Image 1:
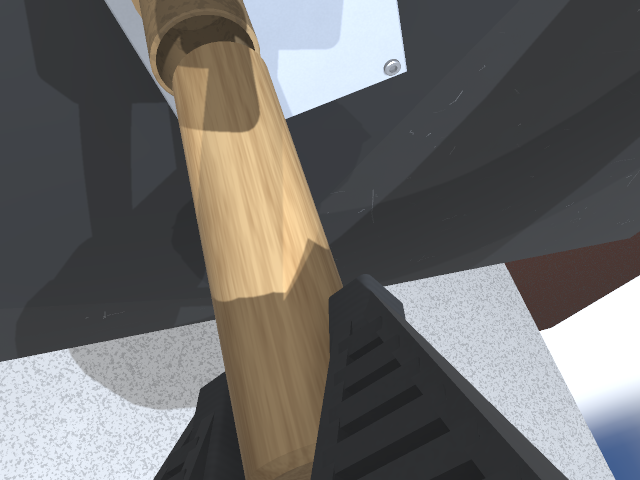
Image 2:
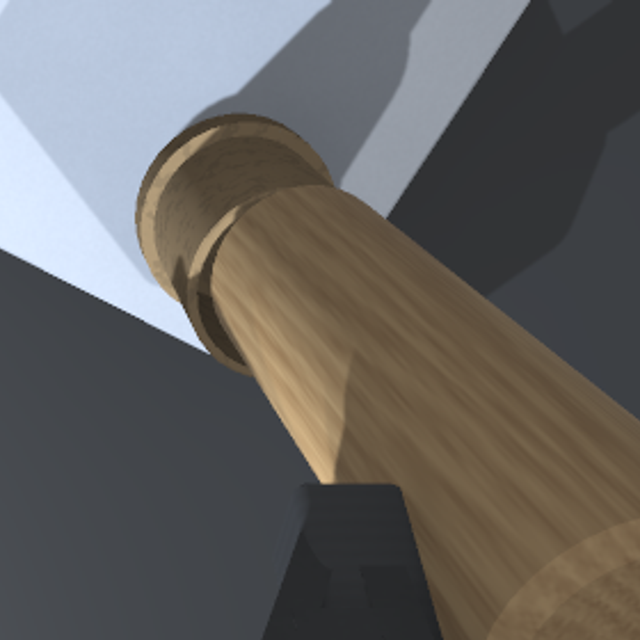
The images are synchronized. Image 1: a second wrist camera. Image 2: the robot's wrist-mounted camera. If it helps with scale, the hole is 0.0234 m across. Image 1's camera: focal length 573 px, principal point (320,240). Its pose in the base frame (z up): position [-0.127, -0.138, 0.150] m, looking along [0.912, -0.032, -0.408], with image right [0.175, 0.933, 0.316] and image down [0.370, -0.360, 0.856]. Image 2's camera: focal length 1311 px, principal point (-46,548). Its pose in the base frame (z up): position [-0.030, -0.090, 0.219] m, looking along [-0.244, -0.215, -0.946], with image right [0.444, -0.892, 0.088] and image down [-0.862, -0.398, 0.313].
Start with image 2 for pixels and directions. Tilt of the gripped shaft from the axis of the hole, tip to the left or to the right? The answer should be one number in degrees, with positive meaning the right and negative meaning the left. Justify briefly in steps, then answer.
Tip at (298,272)
50 mm back along its center line: (434,425)
If it were straight, that would be at (422,428)
The difference has a component of 11.7 px to the right
At about 10.73 px/mm, that's 11.7 / 10.73 = 1.1 mm
Its tail end leans asin(1.1 / 50) = 1° that way, so its tip points to the left
Final answer: -1

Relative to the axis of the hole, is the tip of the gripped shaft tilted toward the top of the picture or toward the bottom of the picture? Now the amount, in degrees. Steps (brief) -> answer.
Tip at (298,272)
50 mm back along its center line: (434,425)
If it were straight, that would be at (422,428)
The difference has a component of 2.6 px toward the top of the picture
At about 10.09 px/mm, that's 2.6 / 10.09 = 0.3 mm
Its tail end leans asin(0.3 / 50) = 0° that way
Final answer: 0°

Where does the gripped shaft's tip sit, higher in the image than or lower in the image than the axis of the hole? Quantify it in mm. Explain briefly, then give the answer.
Tip at (298,272), hole at (286,287)
Gap along the axis ≈ 4.5 mm
Pushed straight in, it lands at (290,262)
Its miss has a component of 25.1 px toward the top of the picture
Scale that way ≈ 7.57 px/mm
Offset = 25.1 / 7.57 = 3.3 mm
Final answer: 3.3 mm higher

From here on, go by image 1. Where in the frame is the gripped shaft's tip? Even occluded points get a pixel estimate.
(220,79)

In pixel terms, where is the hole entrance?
(206,60)

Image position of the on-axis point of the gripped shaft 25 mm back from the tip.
(240,153)

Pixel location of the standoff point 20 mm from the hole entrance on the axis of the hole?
(221,114)

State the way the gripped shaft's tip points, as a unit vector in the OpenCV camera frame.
[-0.26, -0.78, 0.57]

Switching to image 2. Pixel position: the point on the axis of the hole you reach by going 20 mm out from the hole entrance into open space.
(324,338)

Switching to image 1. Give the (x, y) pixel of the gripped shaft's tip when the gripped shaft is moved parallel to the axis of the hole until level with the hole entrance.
(217,68)
